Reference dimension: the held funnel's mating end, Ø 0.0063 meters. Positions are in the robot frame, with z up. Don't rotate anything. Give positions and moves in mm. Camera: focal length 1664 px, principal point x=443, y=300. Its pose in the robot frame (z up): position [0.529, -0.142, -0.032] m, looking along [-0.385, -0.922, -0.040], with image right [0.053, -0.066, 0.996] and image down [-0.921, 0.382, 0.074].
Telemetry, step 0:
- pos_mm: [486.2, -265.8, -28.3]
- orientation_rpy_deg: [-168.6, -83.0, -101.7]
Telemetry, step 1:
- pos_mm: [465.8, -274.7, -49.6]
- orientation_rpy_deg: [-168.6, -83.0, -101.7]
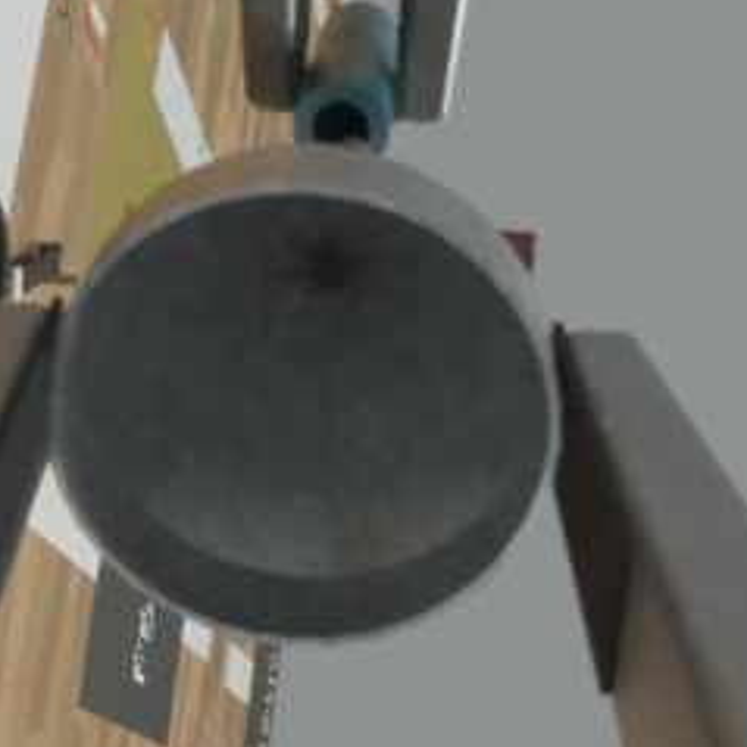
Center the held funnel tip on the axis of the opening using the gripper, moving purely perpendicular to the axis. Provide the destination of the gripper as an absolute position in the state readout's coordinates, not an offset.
[466.2, -274.6, -51.6]
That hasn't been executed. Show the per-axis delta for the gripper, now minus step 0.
[-20.4, -8.9, -21.3]
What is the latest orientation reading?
[-168.6, -83.0, -101.7]
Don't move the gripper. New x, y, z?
[465.8, -274.7, -49.6]
